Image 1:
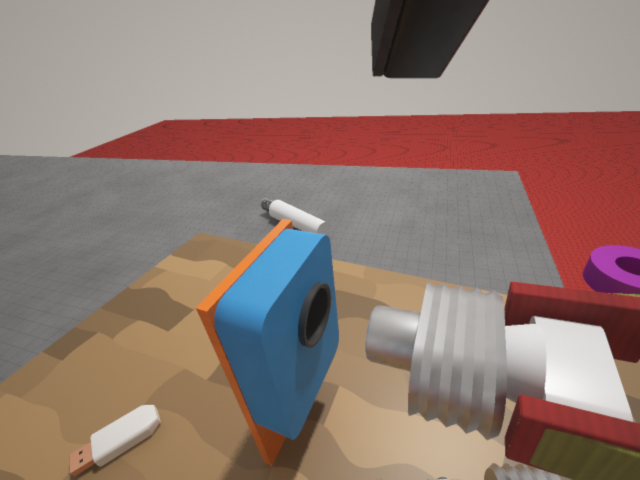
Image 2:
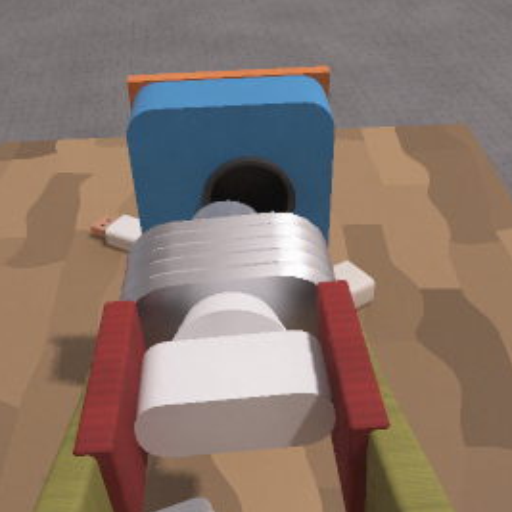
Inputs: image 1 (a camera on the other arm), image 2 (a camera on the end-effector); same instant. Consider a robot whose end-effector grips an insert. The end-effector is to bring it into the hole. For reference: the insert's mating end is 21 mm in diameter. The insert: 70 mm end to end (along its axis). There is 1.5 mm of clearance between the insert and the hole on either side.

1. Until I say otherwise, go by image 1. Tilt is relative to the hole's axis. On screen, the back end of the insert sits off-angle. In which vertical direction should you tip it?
Down

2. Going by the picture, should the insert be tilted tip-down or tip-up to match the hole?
tip-up

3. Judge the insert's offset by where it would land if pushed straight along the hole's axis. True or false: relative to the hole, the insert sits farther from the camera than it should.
False

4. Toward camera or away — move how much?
9.4 mm away from the camera.

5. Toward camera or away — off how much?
9.4 mm toward the camera.

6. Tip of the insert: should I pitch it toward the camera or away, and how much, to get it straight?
Toward, 2.4°

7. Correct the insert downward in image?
No
